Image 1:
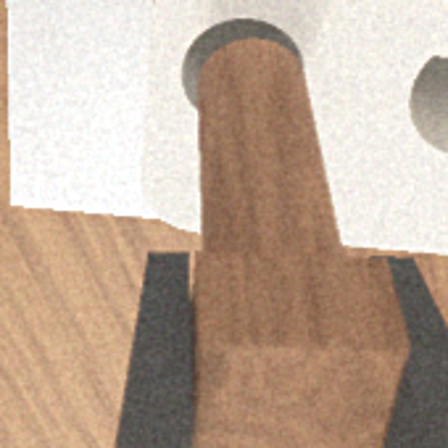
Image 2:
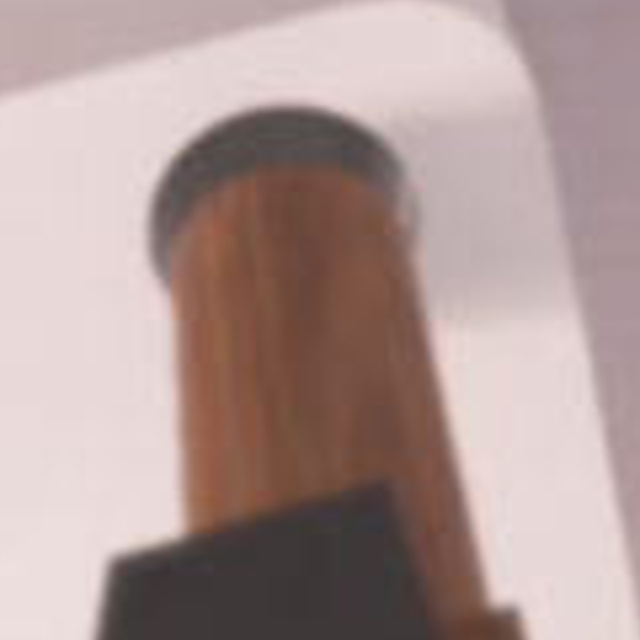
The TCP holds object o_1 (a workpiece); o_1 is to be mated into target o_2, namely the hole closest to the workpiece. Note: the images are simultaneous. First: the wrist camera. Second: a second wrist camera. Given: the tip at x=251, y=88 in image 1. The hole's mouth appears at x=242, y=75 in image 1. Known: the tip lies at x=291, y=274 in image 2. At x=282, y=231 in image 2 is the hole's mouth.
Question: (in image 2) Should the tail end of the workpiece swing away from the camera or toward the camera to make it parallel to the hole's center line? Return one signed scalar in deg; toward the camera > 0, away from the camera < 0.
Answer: 2
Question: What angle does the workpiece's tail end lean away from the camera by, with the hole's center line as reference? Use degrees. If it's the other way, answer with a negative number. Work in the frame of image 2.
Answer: 2
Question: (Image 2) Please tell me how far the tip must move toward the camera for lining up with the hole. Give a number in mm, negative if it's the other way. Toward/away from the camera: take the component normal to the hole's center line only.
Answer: 1.3
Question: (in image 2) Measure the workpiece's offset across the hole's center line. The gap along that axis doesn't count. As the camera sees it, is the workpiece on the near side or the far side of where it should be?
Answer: the far side
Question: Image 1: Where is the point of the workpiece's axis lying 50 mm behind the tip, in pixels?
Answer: x=277, y=299
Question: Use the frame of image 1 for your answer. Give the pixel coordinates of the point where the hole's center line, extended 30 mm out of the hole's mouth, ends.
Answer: x=246, y=179
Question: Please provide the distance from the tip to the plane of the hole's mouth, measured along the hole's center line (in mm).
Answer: 4.3 mm
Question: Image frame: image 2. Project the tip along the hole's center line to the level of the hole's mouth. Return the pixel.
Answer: x=287, y=247
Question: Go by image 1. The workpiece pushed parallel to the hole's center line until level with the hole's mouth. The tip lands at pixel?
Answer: x=250, y=75
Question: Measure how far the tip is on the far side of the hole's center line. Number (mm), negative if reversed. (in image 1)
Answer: 0.1
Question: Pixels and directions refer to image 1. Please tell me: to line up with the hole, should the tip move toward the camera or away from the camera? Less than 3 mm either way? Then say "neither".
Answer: neither
